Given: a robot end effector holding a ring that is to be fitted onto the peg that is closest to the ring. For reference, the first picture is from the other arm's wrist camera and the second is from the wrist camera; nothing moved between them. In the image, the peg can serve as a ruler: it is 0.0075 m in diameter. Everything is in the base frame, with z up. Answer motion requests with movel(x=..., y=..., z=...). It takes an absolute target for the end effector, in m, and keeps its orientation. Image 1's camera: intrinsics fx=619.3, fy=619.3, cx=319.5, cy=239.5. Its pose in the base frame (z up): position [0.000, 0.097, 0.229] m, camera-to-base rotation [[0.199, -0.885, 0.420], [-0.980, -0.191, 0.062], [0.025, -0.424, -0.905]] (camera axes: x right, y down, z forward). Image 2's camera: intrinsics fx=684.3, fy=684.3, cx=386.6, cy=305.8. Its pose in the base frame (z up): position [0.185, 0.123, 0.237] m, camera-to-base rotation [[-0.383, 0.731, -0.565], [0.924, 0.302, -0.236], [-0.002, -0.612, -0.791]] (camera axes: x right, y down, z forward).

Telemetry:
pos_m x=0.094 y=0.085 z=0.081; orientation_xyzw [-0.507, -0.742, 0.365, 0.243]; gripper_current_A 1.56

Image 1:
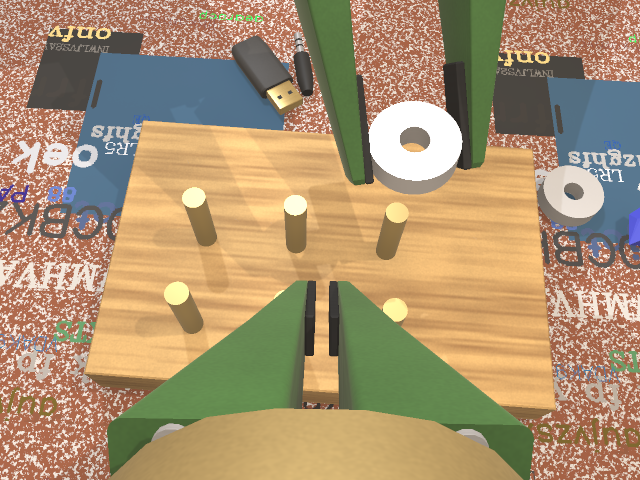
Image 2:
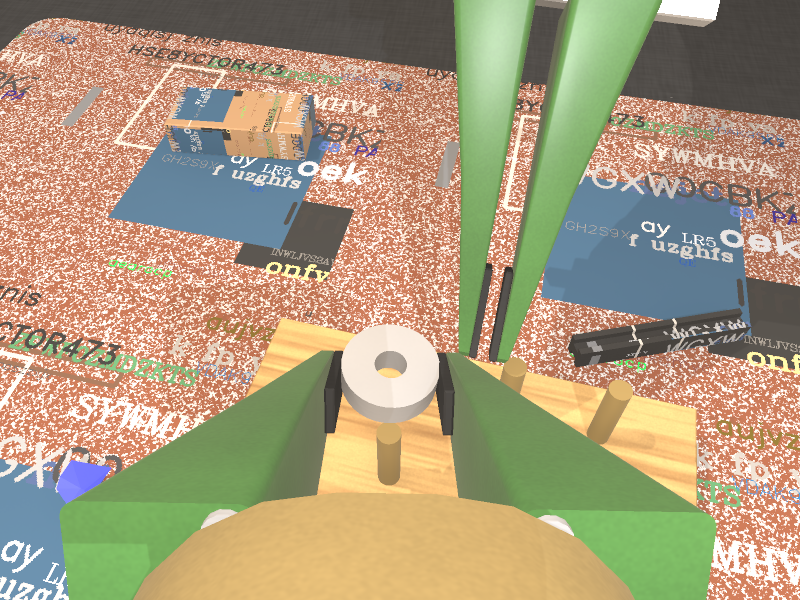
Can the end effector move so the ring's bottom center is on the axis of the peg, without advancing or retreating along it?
movel(x=0.093, y=0.085, z=0.081)
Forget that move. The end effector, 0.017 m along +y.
movel(x=0.094, y=0.102, z=0.081)
